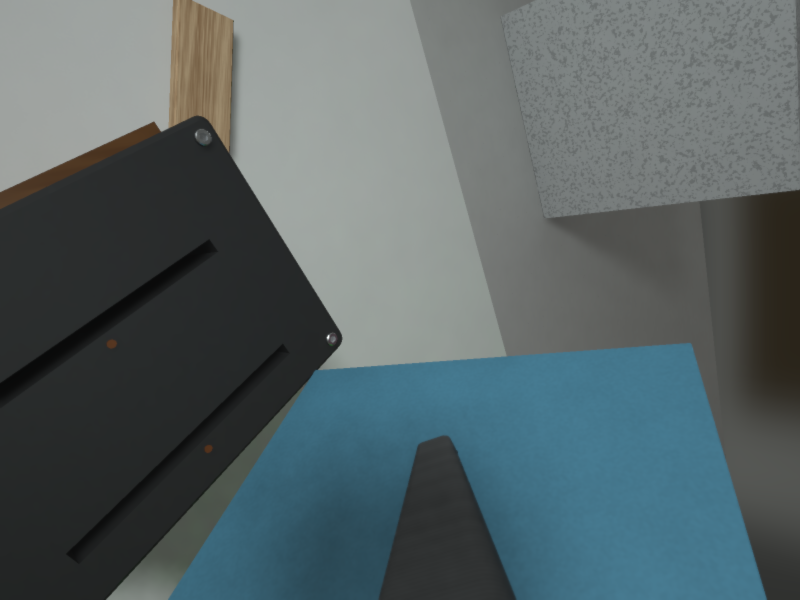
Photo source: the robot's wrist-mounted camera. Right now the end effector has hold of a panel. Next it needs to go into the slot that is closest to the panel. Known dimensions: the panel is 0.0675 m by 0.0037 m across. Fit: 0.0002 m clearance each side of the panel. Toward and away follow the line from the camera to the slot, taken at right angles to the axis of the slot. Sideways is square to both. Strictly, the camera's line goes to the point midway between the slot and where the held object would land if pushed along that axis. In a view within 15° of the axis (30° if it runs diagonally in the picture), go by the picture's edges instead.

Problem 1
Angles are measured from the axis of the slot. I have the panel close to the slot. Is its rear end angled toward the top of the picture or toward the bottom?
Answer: Top
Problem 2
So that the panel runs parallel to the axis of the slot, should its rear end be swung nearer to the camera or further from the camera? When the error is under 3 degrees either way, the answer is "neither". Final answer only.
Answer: nearer
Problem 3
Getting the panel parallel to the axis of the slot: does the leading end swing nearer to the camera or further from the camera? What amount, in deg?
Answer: further, 8.6 degrees
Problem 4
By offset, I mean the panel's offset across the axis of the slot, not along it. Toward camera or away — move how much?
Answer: 7.3 mm toward the camera.
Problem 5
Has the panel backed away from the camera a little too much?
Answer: Yes
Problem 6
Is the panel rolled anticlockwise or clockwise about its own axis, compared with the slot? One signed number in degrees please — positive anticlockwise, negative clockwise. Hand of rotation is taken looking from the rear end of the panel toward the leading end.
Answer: -2.0
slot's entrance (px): (196, 436)
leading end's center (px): (255, 474)
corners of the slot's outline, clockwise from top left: (65, 554), (282, 343), (289, 353), (79, 564)
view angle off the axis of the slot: 27.8 degrees
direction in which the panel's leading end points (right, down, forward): [-0.88, 0.14, 0.45]
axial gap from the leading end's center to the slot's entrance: 2.08 cm
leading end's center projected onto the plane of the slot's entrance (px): (215, 452)
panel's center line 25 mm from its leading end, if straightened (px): (318, 508)
